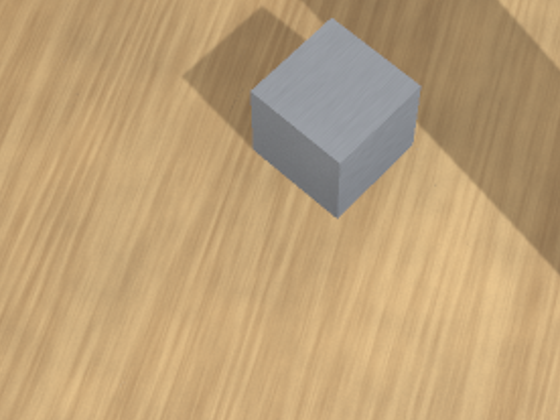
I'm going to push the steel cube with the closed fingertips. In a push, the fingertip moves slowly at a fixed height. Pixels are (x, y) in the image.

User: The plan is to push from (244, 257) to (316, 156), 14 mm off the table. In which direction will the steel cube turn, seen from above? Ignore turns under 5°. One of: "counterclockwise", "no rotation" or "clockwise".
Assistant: no rotation
